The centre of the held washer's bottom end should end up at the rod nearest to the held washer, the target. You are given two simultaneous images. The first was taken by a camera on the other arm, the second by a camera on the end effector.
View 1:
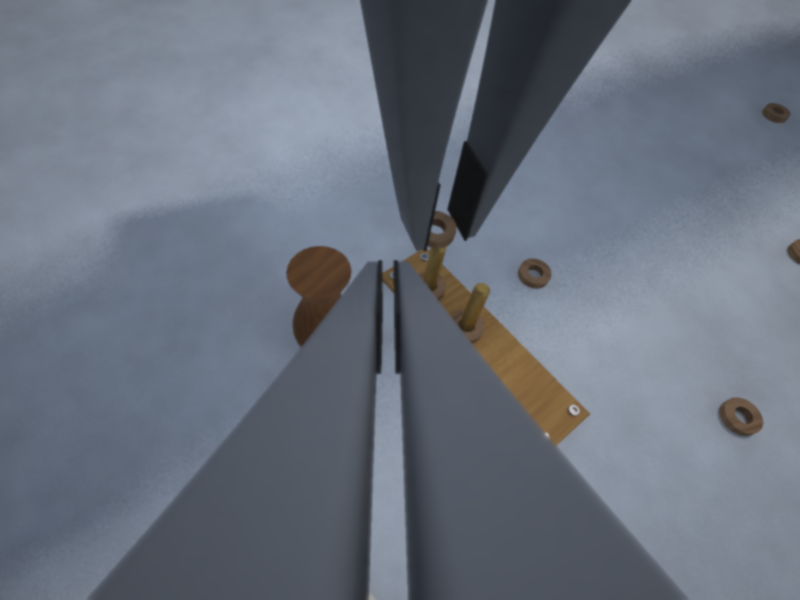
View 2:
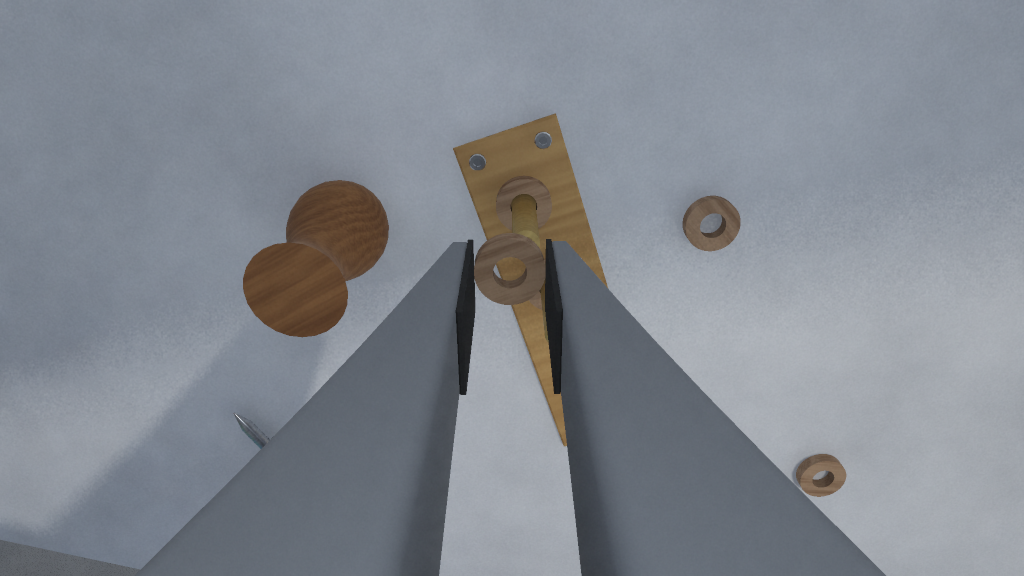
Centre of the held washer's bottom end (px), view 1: (434, 232)
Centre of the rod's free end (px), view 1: (439, 244)
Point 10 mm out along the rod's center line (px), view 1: (443, 229)
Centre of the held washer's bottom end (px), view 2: (509, 265)
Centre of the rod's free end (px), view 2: (526, 245)
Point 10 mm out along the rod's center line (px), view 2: (527, 260)
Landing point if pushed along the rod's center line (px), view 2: (509, 248)
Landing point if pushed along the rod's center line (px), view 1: (431, 248)

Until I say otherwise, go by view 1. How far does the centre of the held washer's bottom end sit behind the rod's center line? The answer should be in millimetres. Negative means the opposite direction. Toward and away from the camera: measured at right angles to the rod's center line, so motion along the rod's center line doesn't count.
-3

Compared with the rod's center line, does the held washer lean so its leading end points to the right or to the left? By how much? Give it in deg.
Left, 2°

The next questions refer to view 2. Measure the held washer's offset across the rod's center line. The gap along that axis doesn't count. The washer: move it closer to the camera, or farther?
Closer
